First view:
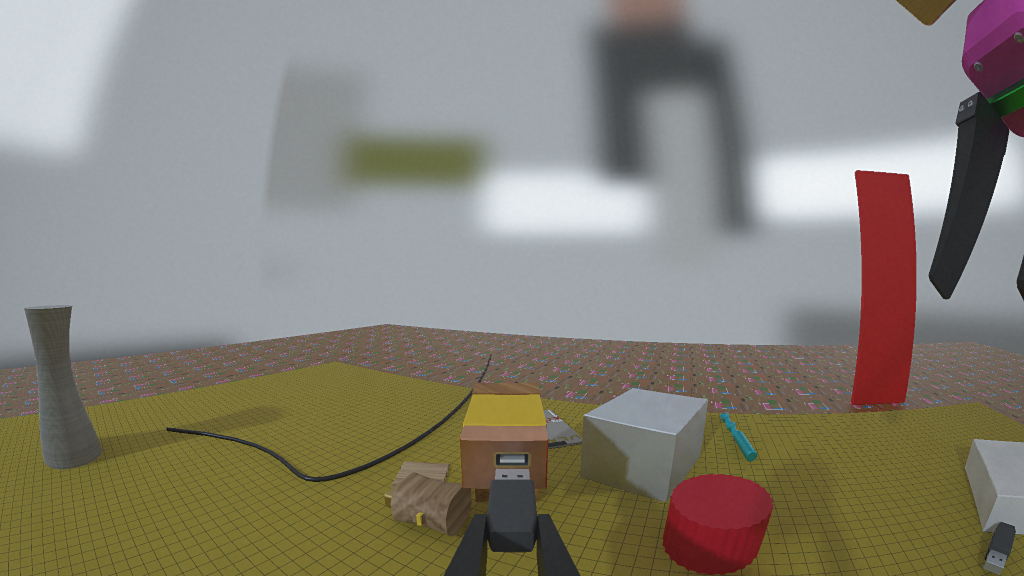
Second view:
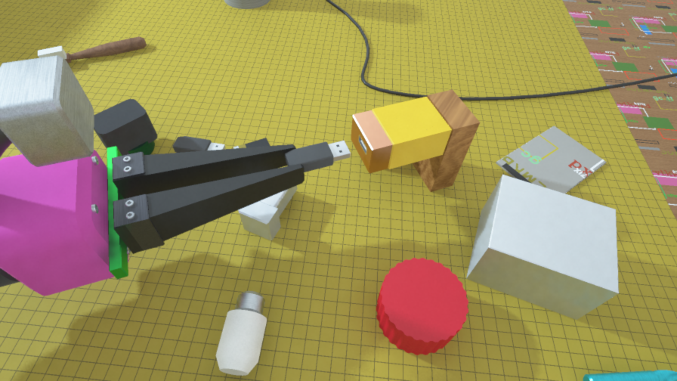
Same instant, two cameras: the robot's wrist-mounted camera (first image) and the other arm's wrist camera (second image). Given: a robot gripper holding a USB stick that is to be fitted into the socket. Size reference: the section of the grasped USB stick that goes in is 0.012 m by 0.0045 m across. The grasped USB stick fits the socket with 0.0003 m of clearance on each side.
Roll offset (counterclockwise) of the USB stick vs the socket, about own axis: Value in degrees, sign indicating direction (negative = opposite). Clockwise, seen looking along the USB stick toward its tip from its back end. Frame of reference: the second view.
0

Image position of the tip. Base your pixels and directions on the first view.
(512, 473)

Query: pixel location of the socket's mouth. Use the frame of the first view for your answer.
(512, 459)

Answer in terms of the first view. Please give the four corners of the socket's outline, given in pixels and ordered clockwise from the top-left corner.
(495, 453), (528, 453), (528, 465), (496, 465)

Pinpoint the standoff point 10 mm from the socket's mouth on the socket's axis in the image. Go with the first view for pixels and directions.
(512, 471)

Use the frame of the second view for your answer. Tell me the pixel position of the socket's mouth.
(362, 144)

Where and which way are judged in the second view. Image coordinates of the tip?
(347, 148)

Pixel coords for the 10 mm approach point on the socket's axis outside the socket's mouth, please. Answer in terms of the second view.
(348, 148)

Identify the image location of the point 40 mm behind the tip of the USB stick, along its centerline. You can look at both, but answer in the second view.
(288, 163)

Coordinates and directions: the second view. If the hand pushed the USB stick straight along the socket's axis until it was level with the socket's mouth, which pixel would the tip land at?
(362, 145)

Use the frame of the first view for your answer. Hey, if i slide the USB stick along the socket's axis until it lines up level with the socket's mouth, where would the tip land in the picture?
(512, 460)

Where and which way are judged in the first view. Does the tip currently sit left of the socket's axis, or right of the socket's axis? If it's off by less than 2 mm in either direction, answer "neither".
neither
